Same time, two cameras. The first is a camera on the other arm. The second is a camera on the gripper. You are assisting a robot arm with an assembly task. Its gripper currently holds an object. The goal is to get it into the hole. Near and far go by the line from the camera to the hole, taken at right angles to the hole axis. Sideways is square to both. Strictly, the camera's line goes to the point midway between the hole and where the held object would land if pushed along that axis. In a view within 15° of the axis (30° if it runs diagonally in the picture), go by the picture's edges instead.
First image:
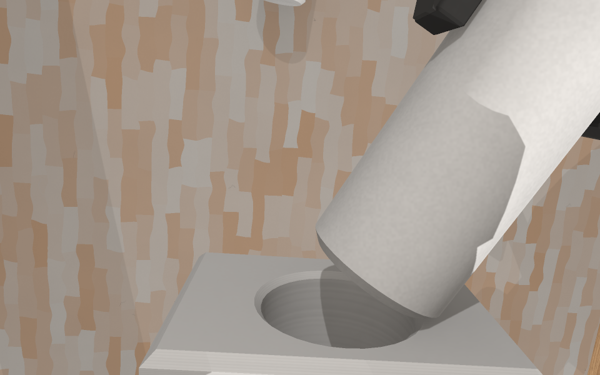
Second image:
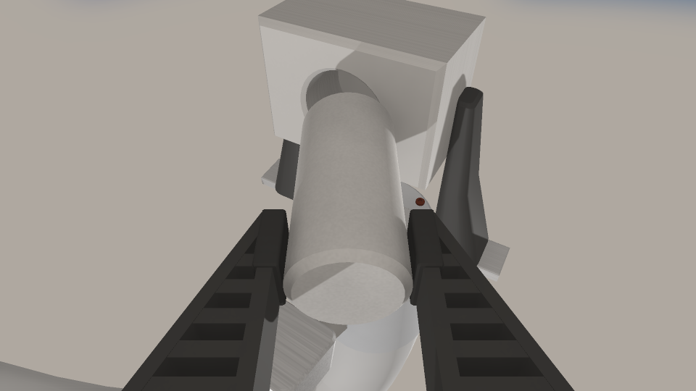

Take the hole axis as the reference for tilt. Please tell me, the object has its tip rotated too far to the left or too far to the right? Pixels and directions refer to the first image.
Too far to the left.

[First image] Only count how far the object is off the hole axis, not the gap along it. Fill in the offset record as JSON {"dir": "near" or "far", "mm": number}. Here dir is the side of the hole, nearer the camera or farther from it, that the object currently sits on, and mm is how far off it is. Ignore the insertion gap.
{"dir": "far", "mm": 1.5}

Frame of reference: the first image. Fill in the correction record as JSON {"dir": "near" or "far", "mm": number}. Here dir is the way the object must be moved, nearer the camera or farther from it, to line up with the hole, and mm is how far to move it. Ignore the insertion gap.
{"dir": "near", "mm": 1.5}
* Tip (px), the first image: (371, 273)
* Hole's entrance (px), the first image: (338, 303)
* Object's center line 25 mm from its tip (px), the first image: (446, 172)
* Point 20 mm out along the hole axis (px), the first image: (346, 208)
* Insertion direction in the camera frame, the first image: [-0.07, 0.98, 0.21]
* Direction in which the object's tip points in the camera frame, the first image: [-0.55, 0.82, 0.18]
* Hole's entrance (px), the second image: (341, 114)
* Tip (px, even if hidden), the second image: (348, 128)
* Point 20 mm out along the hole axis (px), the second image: (309, 145)
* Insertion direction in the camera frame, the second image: [0.49, -0.61, 0.63]
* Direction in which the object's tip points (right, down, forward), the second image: [0.00, -0.71, 0.71]
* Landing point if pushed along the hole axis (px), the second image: (357, 118)
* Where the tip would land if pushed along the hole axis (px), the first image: (368, 303)
